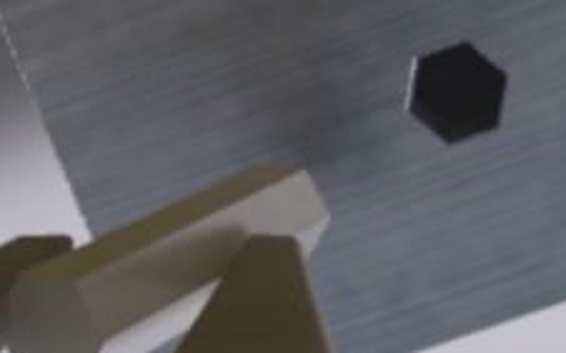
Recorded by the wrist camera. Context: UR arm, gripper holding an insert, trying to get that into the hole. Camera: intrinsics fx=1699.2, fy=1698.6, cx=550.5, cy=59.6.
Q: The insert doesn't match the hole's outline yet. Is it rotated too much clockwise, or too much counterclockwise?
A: It's rotated too much clockwise.
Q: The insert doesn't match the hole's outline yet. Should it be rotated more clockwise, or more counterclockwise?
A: It should be rotated more counterclockwise.
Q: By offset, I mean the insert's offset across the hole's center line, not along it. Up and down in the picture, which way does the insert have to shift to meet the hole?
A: Up
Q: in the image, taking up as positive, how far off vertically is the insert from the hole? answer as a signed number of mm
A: -8.9 mm
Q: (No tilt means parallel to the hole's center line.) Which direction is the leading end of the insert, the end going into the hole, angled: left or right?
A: right
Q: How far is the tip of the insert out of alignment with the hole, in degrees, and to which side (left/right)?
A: 21 degrees, right
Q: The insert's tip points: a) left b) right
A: b
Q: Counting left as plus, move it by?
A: -15.6 mm
